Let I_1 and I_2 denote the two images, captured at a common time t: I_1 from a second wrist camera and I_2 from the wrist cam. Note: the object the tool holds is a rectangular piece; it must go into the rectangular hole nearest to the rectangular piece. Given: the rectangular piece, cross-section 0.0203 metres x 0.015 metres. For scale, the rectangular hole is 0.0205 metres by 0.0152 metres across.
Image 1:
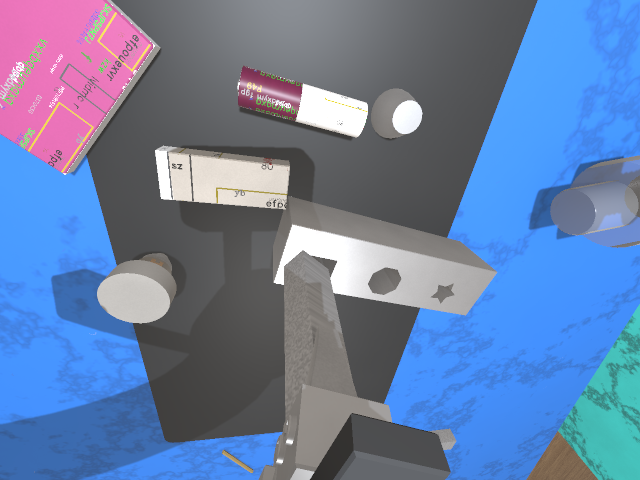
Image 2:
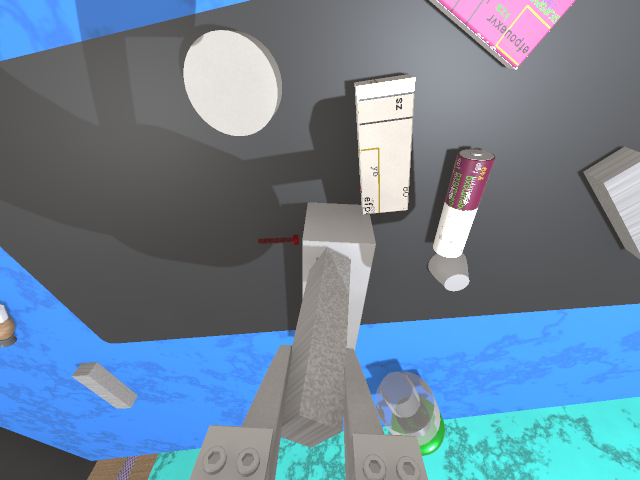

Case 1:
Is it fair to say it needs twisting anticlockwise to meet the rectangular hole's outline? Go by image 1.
Yes
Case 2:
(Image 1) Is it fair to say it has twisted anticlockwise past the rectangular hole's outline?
No
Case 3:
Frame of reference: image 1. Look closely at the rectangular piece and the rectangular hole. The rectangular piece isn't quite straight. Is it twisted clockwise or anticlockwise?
clockwise
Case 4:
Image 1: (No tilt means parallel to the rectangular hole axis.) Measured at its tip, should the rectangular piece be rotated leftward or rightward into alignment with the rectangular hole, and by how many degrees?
Leftward, 3°
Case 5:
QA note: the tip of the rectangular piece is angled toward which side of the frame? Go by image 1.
Right
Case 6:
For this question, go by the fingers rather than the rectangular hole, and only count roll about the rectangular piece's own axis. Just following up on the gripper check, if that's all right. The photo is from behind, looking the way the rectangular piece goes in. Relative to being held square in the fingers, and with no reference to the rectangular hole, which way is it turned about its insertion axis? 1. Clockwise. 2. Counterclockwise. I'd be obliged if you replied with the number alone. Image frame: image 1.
1
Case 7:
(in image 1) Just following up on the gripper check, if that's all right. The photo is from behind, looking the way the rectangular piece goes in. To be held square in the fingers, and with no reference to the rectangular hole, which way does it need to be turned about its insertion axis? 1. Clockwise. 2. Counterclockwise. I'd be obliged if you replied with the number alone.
2
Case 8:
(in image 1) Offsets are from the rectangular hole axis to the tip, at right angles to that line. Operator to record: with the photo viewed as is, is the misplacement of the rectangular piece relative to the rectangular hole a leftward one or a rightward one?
Leftward
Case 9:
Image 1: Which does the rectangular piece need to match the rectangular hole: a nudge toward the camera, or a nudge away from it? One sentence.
It needs a nudge away from the camera.
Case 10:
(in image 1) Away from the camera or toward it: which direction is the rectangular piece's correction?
Away from the camera.
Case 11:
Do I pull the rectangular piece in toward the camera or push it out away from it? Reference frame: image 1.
Push it out away from the camera, 2.7 mm.
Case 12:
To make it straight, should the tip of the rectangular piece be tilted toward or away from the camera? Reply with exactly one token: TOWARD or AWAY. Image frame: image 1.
AWAY
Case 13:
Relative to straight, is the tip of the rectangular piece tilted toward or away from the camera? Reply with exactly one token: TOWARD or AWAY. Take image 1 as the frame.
TOWARD
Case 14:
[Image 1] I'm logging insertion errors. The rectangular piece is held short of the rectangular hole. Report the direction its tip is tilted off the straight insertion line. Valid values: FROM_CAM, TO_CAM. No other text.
TO_CAM
